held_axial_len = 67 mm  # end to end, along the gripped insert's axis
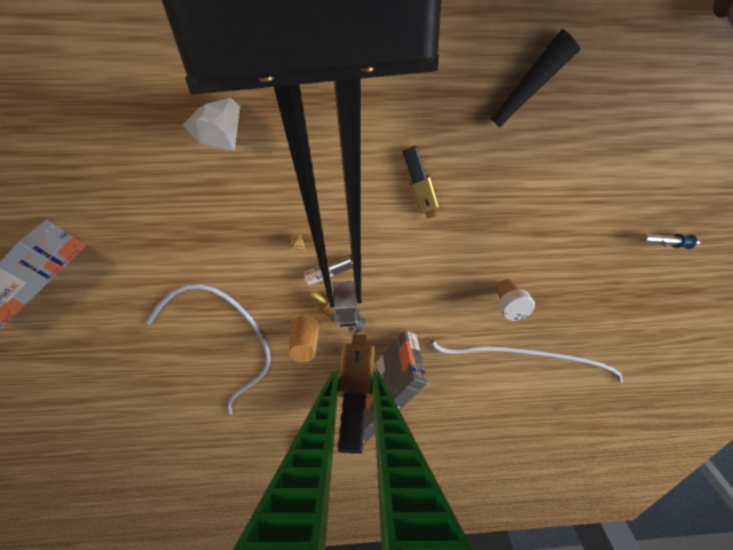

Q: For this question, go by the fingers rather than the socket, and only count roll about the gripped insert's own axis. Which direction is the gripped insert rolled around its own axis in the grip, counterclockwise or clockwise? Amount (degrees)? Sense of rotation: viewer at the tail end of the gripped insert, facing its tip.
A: Unclear from this view: somewhere between 8.0 degrees clockwise and 27.0 degrees counterclockwise. A closer look or another angle would help.
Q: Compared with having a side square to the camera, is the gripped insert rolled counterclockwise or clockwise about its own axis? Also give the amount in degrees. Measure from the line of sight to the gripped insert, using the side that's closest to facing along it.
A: Hard to tell from this view: probably between 25.0 degrees clockwise and 10.0 degrees counterclockwise. A closer look or another angle would help.
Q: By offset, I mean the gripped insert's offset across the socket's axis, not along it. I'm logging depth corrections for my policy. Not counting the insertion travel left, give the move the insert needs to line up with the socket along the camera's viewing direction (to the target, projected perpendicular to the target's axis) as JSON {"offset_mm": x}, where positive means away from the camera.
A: {"offset_mm": -11}
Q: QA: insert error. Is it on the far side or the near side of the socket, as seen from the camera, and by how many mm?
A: Far side, 11 mm
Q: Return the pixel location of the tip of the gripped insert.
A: [359, 335]
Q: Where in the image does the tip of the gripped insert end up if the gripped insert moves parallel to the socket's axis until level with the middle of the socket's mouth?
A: [359, 333]
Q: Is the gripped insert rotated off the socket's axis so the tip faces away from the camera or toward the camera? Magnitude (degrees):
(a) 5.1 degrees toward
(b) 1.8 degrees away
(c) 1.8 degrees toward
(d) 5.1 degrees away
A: d
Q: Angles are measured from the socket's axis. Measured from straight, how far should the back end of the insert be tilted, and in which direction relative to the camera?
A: 5.1°, away from the camera
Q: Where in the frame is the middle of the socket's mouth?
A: [347, 325]
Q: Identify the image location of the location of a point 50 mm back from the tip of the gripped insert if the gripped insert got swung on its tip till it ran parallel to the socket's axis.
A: [371, 417]
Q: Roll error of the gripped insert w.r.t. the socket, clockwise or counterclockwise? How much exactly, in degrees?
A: Can't tell exactly from this view: somewhere between 5.0 degrees clockwise and 29.0 degrees counterclockwise. I'd look again from closer, or from another side.
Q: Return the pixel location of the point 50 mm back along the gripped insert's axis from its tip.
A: [352, 415]
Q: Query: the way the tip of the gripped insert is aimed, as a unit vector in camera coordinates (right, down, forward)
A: [0.06, -0.71, 0.70]
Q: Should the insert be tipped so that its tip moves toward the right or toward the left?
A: Its tip should move toward the left.
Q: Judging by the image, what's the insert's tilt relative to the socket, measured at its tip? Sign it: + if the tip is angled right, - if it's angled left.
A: 10.9°
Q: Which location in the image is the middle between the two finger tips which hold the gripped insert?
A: [355, 379]
